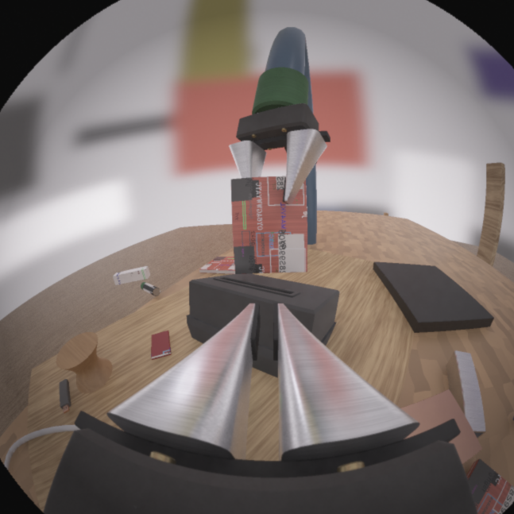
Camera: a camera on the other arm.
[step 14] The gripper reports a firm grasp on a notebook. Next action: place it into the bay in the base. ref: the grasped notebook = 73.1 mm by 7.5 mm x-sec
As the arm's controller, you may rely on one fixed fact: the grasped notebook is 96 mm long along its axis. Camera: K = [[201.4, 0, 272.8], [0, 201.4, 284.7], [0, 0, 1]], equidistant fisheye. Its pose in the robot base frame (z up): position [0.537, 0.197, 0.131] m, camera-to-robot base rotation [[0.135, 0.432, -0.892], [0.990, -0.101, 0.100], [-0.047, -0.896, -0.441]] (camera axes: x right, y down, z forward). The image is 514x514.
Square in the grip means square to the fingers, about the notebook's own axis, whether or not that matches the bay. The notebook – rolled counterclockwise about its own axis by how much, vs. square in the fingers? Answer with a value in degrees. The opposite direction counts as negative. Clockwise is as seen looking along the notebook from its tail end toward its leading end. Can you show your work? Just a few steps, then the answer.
Across its leading end, its midline runs from [235, 273] to [307, 271]
Square in the fingers, that would run from [242, 269] to [305, 275]
So it's rolled about 29° counterclockwise
Final answer: 29

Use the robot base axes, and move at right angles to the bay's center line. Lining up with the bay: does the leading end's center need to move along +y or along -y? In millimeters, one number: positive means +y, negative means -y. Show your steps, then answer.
Move right ≈ -15.8 mm, along [0.12, 0.98, -0.15]
Move farther from the camera ≈ -27.3 mm, along [-0.96, 0.08, -0.25]
y: -15.8 × 0.98 + -27.3 × 0.08 = -17.7 mm
Final answer: -17.7

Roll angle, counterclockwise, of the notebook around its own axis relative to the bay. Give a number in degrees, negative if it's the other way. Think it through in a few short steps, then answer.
Across its leading end, its midline runs from [235, 273] to [307, 271]
Matched to the bay, that would run from [242, 270] to [305, 275]
So it's rolled about 29° counterclockwise
Final answer: 29

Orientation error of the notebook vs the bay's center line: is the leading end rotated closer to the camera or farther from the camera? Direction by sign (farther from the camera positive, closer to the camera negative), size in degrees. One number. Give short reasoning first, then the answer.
If it were straight, the notebook would be seen about 82° from end-on
It's seen about 78° from end-on
Its tail end leans 82 - 78 = 4° closer to the camera, so its leading end points farther from the camera
Final answer: 4

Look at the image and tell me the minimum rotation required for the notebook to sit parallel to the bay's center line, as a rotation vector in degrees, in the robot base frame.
[-8, -3, -1]

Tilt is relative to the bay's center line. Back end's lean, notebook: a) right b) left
b

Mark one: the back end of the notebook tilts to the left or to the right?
left

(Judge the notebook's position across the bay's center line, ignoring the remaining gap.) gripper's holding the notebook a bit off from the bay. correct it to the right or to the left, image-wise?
to the left

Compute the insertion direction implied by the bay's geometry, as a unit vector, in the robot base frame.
[0.23, -0.18, -0.96]

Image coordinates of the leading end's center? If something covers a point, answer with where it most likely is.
[271, 272]

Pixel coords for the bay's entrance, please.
[253, 284]

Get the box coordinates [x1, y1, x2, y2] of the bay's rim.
[219, 277, 294, 293]

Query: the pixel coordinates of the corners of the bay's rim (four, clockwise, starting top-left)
[219, 278], [225, 277], [294, 291], [289, 293]

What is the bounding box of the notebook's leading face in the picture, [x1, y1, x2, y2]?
[234, 270, 307, 274]

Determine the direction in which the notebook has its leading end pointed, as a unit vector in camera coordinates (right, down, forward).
[0.03, 0.96, 0.27]

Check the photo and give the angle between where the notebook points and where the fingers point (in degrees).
8°

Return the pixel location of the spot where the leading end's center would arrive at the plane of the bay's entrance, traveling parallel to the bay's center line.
[270, 280]
